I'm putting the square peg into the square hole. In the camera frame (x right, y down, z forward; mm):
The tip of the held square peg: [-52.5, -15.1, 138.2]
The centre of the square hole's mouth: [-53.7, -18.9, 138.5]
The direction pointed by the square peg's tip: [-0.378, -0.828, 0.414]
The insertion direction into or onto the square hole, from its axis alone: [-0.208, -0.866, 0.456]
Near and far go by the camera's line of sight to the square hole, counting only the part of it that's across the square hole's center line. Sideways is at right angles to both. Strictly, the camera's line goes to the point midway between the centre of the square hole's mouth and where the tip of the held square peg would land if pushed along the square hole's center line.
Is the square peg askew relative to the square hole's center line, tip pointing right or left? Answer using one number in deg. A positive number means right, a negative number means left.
-10
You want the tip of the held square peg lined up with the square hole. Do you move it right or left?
left
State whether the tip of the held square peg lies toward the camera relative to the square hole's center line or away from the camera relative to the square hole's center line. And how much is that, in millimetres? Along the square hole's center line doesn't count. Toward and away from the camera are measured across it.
away, 1 mm
